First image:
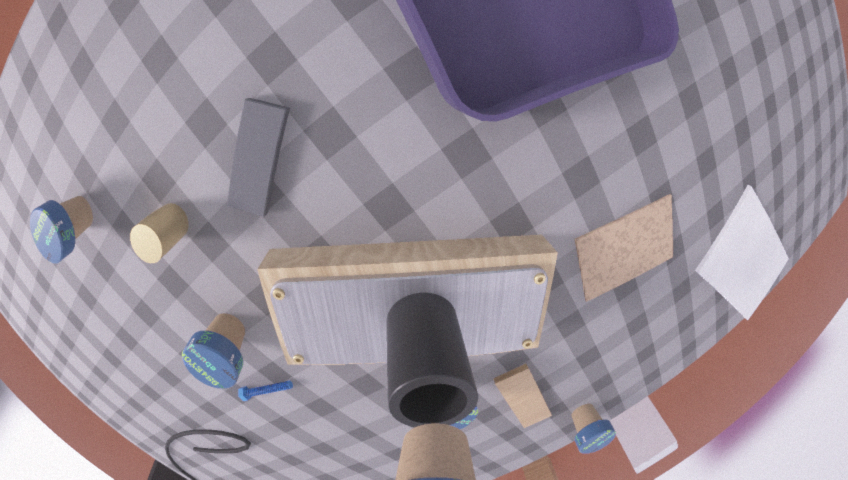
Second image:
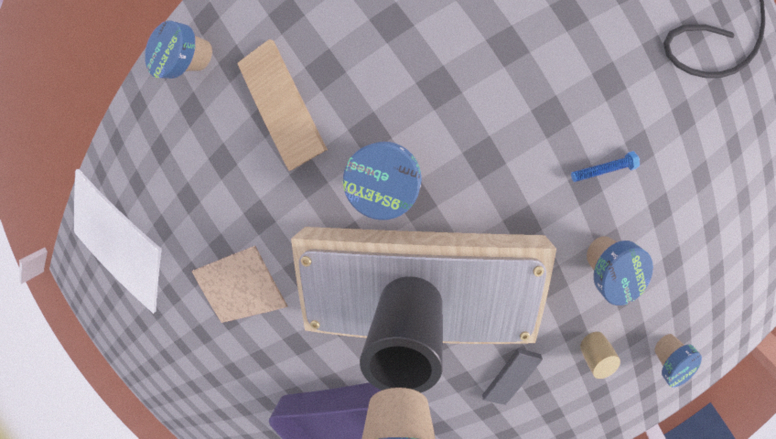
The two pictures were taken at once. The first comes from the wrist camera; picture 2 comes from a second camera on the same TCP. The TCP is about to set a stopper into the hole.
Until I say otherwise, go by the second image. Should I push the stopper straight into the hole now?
No. Swing the stopper's tail end 7.1 degrees to the left and 3.6 degrees toward the viewer, pivoting on its leading end. Move the stopper 2 mm to the left and 2 mm toward the viewer. Then guide it straight in.

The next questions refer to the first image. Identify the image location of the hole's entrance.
(433, 405)

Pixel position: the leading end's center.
(435, 442)

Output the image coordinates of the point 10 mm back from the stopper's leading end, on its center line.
(435, 466)

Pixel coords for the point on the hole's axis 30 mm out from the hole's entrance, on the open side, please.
(444, 475)

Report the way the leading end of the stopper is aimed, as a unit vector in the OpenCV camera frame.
[0.00, -0.36, 0.93]

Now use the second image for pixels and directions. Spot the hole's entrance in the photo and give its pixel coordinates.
(400, 369)

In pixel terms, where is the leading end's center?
(398, 404)

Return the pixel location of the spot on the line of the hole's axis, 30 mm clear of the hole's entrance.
(390, 427)

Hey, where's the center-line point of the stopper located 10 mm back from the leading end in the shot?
(398, 427)

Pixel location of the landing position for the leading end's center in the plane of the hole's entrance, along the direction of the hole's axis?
(403, 372)

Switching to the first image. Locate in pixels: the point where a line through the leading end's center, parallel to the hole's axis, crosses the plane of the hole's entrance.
(430, 402)
